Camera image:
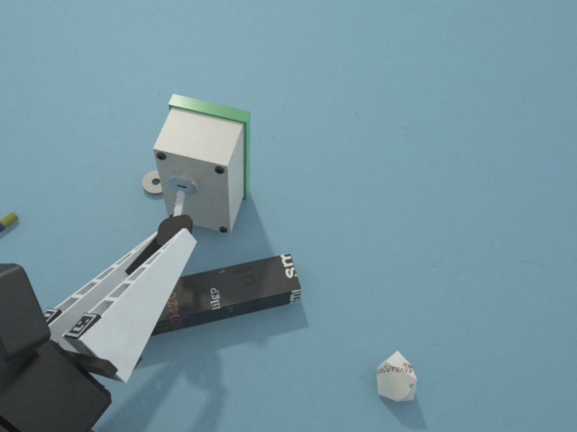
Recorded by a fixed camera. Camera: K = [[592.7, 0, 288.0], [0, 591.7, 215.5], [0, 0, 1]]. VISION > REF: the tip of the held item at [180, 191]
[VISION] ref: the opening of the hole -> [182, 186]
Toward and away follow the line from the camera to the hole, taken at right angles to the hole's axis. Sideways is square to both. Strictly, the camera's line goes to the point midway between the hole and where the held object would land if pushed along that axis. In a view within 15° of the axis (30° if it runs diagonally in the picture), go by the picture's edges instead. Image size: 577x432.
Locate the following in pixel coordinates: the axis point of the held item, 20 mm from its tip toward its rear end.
[177, 212]
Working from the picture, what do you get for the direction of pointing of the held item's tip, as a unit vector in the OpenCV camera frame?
[0.00, -0.77, 0.63]
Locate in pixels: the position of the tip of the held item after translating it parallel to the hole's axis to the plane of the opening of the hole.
[182, 187]
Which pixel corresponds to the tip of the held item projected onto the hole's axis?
[180, 190]
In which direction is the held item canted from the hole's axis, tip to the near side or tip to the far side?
far side
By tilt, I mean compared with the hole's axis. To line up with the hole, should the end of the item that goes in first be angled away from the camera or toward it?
toward
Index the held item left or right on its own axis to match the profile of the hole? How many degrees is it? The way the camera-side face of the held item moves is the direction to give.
Hard to tell from this view: probably between 20° left and 28° right. I'd look again from closer, or from another side.
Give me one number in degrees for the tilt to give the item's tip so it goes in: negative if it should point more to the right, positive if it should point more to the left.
-10°
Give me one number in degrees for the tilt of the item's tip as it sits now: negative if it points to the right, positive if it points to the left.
+10°
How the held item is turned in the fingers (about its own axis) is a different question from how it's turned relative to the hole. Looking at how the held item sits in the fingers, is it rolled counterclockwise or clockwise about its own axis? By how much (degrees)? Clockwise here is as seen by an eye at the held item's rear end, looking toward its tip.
Can't tell exactly from this view: probably between 61° clockwise and 14° clockwise. I'd look again from closer, or from another side.
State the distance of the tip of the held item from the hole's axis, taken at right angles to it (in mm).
1.3
